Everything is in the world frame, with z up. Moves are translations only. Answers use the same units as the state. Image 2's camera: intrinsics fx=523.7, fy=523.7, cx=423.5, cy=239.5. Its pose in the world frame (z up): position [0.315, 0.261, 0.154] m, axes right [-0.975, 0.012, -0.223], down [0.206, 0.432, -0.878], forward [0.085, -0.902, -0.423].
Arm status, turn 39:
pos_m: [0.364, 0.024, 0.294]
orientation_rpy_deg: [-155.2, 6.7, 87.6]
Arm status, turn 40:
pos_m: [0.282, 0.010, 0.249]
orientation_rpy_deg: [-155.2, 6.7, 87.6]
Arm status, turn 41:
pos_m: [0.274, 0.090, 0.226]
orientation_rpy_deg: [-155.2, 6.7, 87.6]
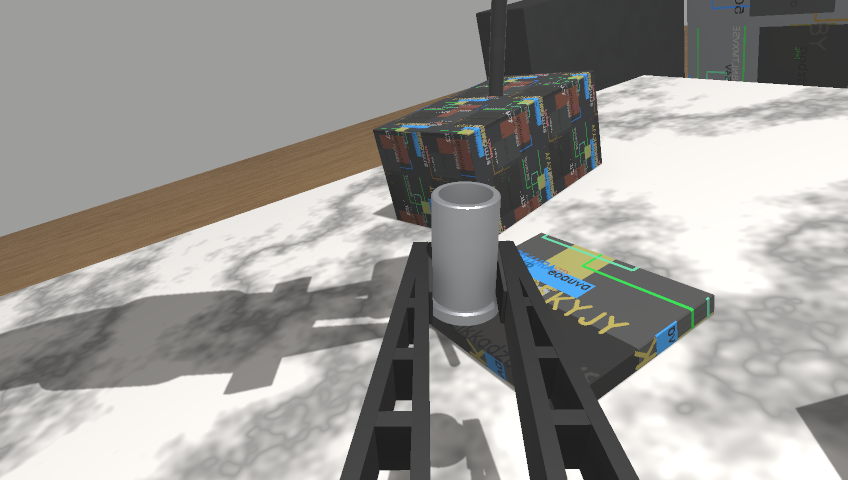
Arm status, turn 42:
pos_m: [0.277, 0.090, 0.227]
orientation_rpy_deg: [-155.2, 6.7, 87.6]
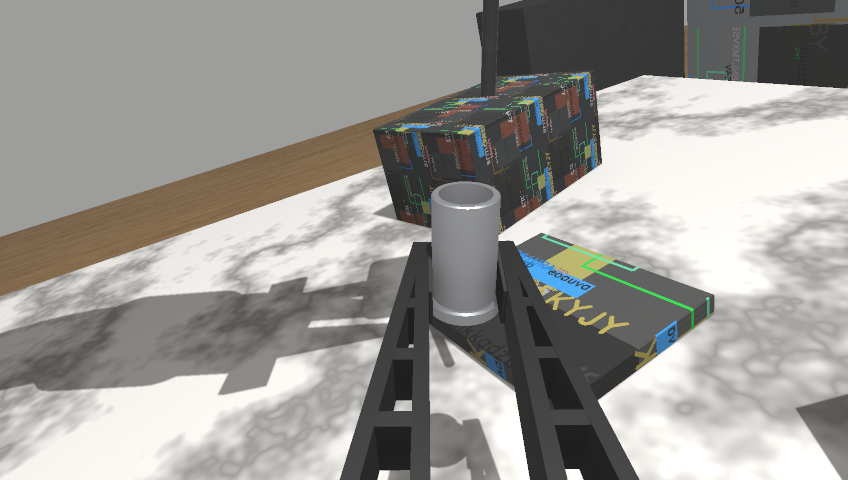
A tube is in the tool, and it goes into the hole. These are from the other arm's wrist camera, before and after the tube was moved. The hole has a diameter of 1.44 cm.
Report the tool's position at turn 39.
[0.364, 0.024, 0.294]
